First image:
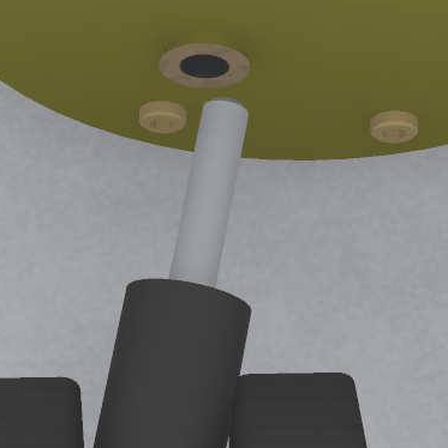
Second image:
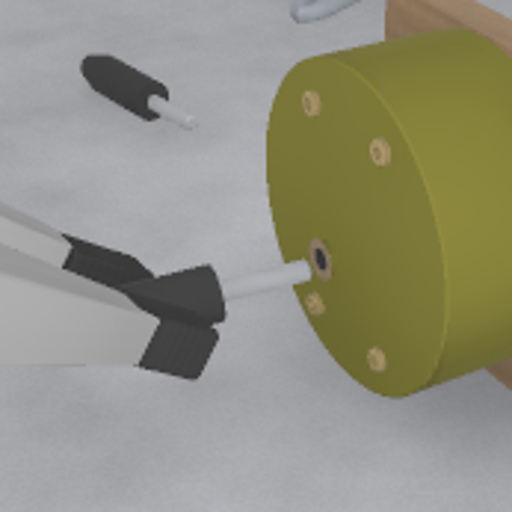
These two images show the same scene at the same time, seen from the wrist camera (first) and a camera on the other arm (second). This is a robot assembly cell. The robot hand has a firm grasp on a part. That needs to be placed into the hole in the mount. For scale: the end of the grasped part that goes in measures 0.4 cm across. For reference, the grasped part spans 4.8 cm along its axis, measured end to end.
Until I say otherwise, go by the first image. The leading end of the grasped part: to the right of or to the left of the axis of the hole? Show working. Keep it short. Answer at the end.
Tip at (227, 104), hole at (204, 66)
Gap along the axis ≈ 3.6 mm
Pushed straight in, it lands at (228, 66)
Its miss has a component of 24.1 px right
Scale that way ≈ 11.44 px/mm
Offset = 24.1 / 11.44 = 2.1 mm
=> Right
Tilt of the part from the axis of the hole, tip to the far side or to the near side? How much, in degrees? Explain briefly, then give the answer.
If it were straight, the part would be seen about 63° from end-on
It's seen about 66° from end-on
Its tail end leans 66 - 63 = 3° to the far side, so its tip points to the near side
=> 3° to the near side
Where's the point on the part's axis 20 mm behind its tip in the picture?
(184, 322)
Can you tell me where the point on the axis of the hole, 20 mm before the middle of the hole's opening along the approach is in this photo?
(195, 281)
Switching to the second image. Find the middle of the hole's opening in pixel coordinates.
(320, 259)
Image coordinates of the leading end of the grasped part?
(309, 269)
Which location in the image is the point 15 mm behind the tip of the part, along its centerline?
(231, 289)
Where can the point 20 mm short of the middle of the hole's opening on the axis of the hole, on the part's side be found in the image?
(223, 288)
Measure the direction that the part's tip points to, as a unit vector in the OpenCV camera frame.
[0.91, -0.28, 0.31]
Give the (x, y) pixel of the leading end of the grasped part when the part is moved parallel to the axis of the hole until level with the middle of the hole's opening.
(326, 264)
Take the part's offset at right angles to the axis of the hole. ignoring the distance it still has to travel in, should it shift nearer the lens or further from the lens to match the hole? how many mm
further from the lens, 1.8 mm
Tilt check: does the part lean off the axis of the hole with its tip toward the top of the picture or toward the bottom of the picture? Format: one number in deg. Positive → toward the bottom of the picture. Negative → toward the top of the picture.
+2
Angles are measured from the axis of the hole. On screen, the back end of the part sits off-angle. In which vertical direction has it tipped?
Up
